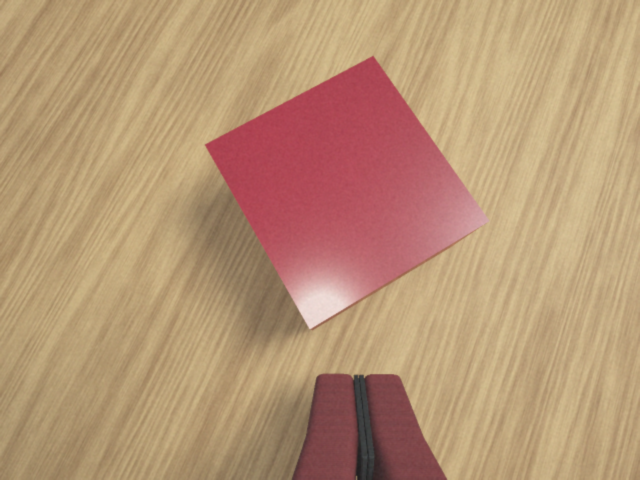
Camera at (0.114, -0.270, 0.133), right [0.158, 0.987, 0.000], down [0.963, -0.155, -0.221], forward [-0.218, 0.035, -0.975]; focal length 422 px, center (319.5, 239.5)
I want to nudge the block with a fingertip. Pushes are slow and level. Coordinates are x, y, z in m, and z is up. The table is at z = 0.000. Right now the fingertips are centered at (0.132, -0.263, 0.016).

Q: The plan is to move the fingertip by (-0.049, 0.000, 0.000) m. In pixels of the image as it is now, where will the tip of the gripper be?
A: (328, 220)

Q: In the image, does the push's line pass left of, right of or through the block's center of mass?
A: Left of it

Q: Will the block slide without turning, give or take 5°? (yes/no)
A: no
